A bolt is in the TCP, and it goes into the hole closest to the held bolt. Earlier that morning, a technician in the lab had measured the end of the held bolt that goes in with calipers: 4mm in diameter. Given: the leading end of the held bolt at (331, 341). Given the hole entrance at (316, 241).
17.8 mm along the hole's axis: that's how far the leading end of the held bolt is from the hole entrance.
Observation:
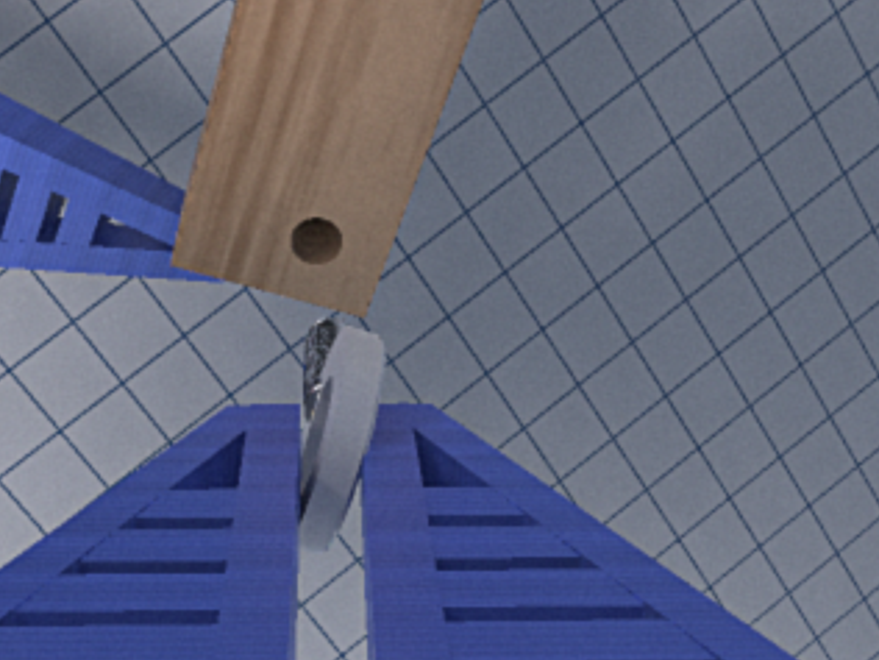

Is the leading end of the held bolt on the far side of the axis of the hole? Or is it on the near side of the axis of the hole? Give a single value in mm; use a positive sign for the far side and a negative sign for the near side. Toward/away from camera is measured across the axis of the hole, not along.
-1.1
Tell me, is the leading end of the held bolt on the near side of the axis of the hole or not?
yes
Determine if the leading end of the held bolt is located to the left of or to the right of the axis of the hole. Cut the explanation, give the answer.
right
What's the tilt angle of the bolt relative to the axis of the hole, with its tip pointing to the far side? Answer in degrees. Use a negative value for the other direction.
10
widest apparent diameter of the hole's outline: 53 px
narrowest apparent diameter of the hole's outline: 47 px
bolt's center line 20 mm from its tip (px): (333, 463)
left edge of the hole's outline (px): (290, 240)
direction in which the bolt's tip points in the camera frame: [-0.03, -0.44, 0.90]
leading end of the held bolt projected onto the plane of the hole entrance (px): (332, 229)
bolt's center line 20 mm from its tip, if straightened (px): (331, 512)
